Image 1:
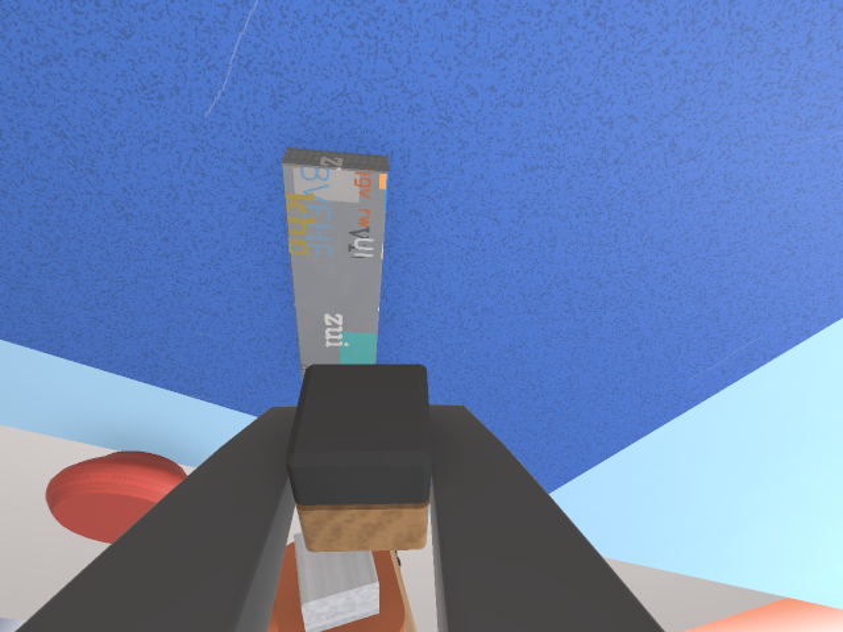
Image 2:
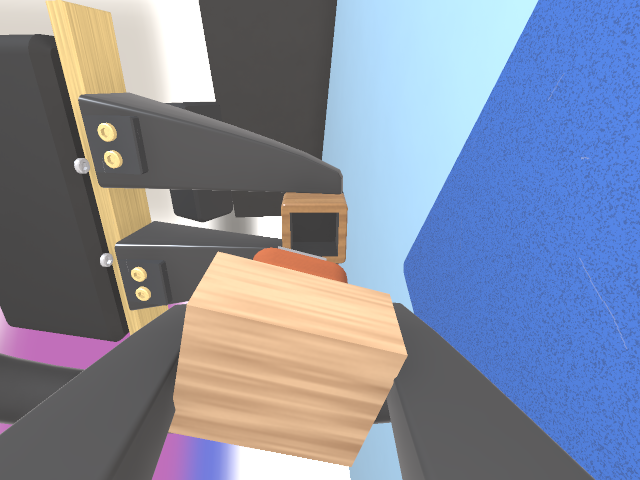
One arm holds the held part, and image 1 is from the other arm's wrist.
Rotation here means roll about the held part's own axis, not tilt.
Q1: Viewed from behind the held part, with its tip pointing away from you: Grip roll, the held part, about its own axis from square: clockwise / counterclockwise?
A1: Clockwise
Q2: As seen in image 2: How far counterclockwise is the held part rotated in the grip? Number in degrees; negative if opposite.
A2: -15
